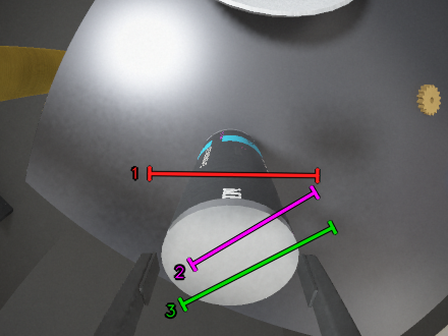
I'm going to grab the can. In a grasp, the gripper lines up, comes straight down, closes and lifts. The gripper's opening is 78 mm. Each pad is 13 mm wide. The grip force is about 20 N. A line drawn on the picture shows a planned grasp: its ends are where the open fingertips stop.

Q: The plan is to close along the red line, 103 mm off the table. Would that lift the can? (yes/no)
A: no
